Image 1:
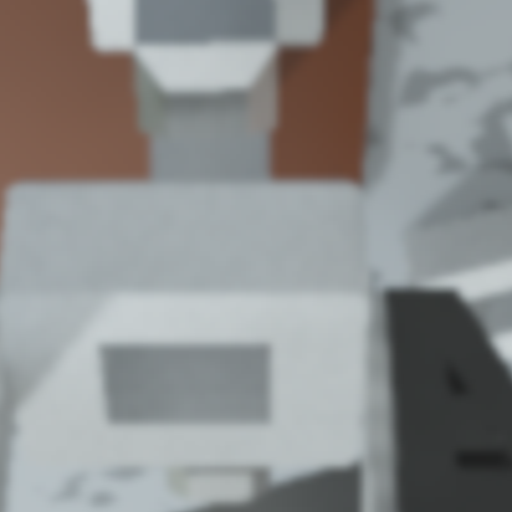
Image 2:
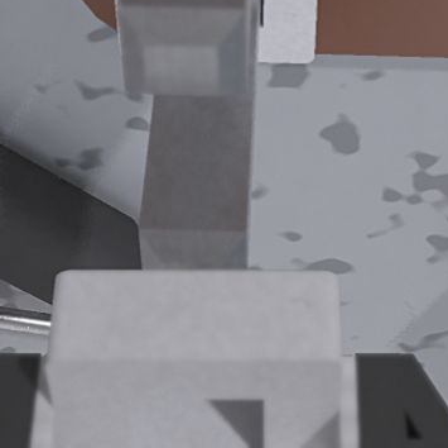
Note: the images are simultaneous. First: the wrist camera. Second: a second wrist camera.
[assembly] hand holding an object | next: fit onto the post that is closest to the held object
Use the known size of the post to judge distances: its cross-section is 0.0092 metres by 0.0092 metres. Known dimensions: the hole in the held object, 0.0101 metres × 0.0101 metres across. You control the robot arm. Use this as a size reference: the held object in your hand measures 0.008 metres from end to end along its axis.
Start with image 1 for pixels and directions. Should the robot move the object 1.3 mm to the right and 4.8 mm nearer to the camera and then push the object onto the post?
Not yet. Swing the object's back end 2° to the right, pivoting on its leading end. Then make that move, and slide it straight on.
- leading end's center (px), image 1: (190, 274)
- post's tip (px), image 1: (207, 113)
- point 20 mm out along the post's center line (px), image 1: (214, 404)
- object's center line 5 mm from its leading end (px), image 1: (187, 347)
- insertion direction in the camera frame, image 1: [-0.04, -0.70, 0.72]
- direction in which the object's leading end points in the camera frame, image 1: [0.00, -0.70, 0.72]
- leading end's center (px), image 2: (200, 343)
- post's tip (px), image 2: (192, 280)
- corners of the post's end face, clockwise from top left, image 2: (160, 262), (222, 264), (223, 298), (163, 296)
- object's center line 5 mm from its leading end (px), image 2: (198, 401)
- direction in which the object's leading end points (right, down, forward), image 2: [0.00, -0.70, 0.72]
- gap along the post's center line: 8.8 mm
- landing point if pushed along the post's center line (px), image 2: (207, 249)
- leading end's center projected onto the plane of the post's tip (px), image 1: (188, 156)
